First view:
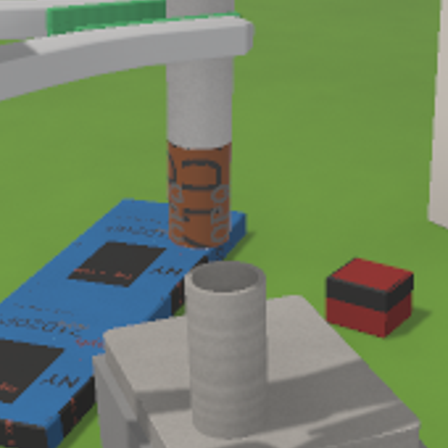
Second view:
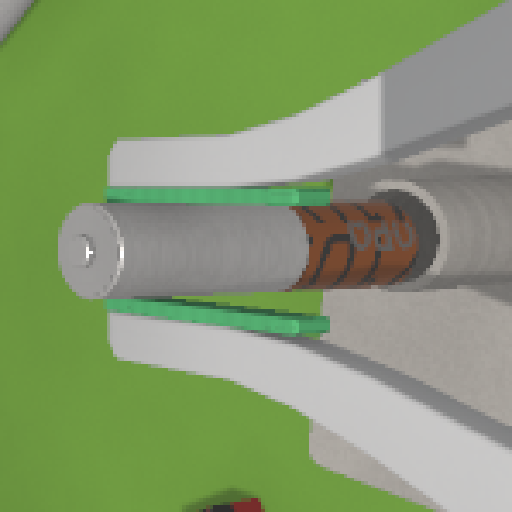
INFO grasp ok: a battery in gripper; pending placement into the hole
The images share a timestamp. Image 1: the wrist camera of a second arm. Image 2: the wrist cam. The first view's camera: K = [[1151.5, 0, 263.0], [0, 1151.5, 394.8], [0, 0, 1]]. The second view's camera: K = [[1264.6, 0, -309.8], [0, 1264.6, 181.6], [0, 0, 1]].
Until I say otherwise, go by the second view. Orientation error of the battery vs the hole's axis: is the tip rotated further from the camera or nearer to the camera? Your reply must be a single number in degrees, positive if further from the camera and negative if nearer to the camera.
-2
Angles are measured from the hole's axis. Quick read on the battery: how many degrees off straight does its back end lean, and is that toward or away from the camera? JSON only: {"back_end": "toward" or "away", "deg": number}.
{"back_end": "away", "deg": 2}
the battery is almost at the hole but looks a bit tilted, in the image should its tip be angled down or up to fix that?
its tip should be angled up.
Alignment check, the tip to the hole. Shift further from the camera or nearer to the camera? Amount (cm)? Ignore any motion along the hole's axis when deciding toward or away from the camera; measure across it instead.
further, 0.44 cm
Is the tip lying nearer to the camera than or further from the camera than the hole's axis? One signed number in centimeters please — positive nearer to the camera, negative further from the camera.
+0.44
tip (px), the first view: (199, 237)
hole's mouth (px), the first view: (224, 277)
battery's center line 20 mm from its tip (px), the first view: (199, 123)
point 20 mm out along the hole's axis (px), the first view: (220, 169)
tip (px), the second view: (381, 243)
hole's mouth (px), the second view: (394, 236)
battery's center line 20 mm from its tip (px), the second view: (255, 246)
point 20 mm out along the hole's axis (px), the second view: (281, 243)
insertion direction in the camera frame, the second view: [0.91, -0.03, 0.41]
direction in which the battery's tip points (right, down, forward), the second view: [0.93, 0.00, 0.38]
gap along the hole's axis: 0.85 cm
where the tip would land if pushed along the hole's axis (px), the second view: (428, 240)
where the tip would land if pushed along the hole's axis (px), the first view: (201, 282)
